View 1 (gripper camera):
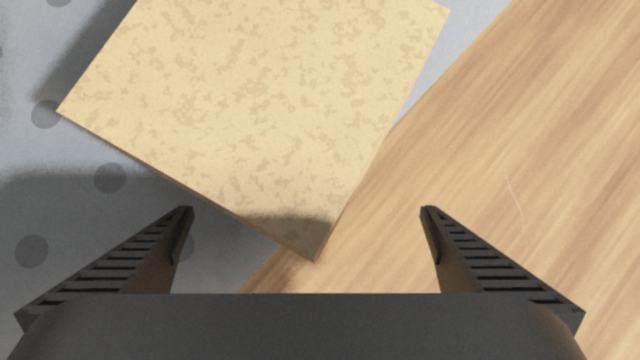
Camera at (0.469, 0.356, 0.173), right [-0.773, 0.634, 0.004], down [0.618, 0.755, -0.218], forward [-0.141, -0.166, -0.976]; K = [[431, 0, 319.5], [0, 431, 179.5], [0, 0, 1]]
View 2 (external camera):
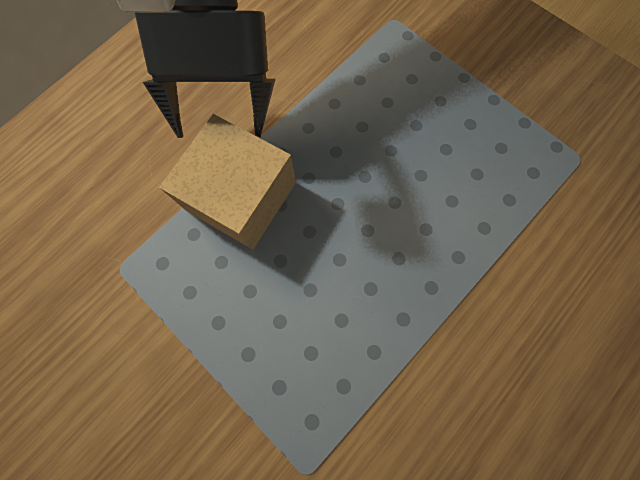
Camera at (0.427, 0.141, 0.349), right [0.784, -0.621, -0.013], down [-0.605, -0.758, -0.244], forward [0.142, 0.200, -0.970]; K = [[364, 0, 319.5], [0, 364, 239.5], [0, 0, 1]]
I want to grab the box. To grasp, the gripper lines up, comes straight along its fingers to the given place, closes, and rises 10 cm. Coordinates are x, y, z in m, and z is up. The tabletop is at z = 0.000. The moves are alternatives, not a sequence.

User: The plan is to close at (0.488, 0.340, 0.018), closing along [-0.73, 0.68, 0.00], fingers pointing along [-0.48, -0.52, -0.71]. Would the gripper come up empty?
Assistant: Yes.

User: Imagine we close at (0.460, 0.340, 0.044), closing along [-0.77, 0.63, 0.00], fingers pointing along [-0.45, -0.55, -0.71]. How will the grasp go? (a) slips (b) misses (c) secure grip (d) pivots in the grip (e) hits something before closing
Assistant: a
